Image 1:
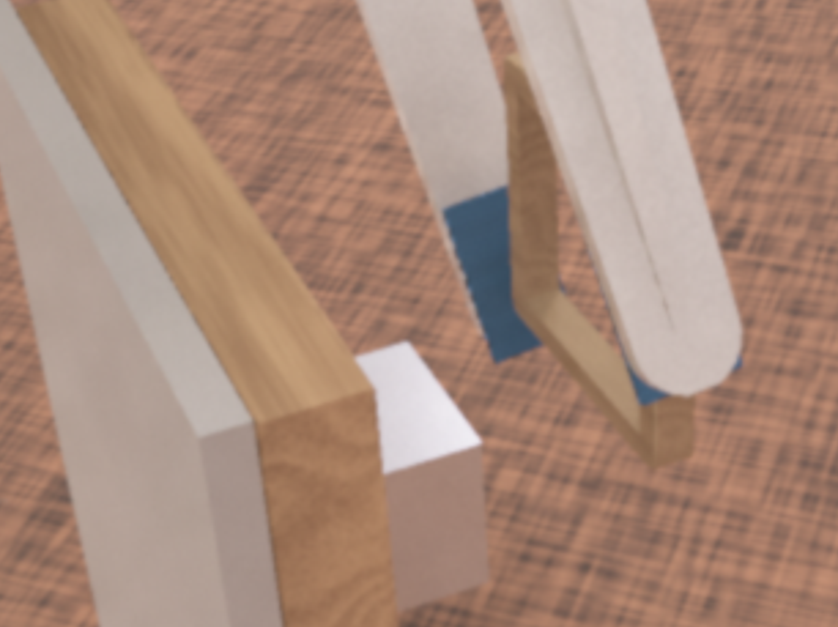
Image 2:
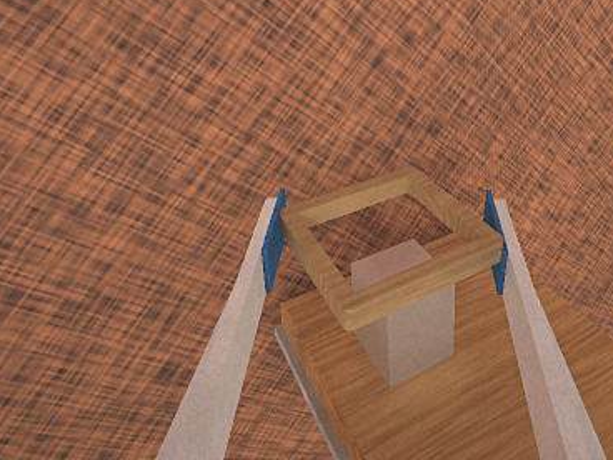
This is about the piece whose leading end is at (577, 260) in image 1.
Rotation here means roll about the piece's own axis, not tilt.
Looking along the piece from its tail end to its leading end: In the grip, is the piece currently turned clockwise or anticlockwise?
Anticlockwise

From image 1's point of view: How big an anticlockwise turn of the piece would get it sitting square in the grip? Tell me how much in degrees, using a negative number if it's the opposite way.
30

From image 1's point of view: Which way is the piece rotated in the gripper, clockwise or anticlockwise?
Clockwise

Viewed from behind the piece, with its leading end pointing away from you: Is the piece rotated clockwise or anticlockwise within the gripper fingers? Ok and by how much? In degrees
30° anticlockwise
